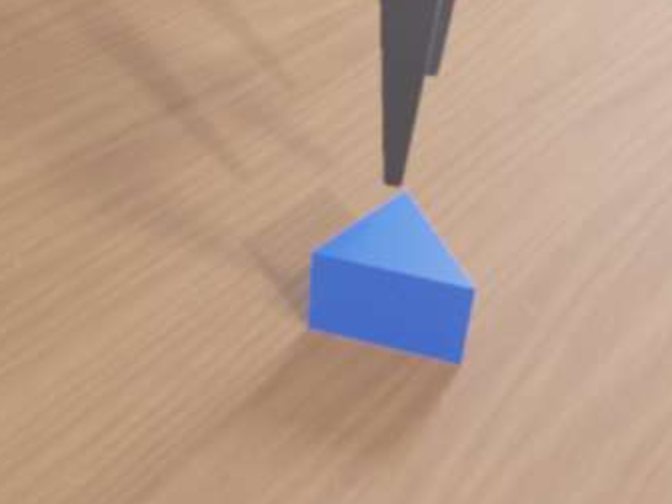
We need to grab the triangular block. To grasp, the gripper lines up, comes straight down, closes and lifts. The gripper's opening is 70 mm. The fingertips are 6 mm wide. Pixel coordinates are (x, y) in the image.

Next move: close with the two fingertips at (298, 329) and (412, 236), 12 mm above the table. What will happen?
It's held firmly, and lifts cleanly.
